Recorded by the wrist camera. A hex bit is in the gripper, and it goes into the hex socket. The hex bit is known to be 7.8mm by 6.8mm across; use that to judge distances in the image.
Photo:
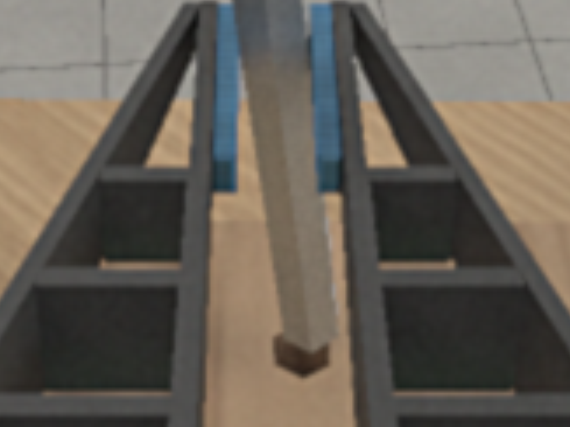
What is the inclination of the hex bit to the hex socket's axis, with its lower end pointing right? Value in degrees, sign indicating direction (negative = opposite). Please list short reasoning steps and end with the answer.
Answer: Lower end at (311, 325)
50 mm back along its center line: (277, 69)
If it were straight, that would be at (328, 27)
The difference has a component of 47.9 px left
At about 9.64 px/mm, that's 47.9 / 9.64 = 5.0 mm
Its back end leans asin(5.0 / 50) = 6° that way, so its lower end points right
=> 6
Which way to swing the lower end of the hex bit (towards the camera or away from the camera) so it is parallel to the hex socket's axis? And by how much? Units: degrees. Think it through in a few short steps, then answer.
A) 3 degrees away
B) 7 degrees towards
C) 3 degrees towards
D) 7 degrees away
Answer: Lower end at (311, 325)
50 mm back along its center line: (277, 69)
If it were straight, that would be at (328, 27)
The difference has a component of 40.4 px towards the camera
At about 6.59 px/mm, that's 40.4 / 6.59 = 6.1 mm
Its back end leans asin(6.1 / 50) = 7° that way, so its lower end points away from the camera
=> B
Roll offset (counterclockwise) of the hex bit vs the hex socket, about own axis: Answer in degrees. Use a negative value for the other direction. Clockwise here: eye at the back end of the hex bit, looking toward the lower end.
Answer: 0
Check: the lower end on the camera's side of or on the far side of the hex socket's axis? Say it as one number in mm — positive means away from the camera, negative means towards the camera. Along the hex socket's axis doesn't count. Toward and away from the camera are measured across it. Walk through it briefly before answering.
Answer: Lower end at (311, 325), hex socket at (302, 350)
Gap along the axis ≈ 4.2 mm
Pushed straight in, it lands at (309, 346)
Its miss has a component of 4.5 px away from the camera
Scale that way ≈ 6.67 px/mm
Offset = 4.5 / 6.67 = 0.7 mm
=> 0.7
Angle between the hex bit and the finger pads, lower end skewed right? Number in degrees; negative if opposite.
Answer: 5
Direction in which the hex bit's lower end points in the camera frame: [0.09, 0.73, 0.68]
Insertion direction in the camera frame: [-0.02, 0.80, 0.60]
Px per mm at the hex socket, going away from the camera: 6.7
